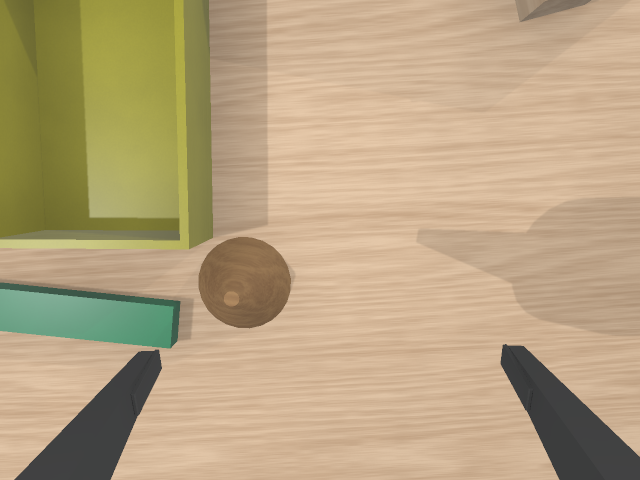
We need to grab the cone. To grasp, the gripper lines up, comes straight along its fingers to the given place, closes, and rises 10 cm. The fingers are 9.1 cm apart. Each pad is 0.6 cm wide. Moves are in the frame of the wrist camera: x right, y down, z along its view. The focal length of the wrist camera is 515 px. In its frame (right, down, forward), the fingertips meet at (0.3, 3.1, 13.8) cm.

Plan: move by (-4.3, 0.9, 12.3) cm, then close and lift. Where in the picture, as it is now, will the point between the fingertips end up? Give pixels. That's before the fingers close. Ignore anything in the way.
(239, 319)

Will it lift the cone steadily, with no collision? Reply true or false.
false
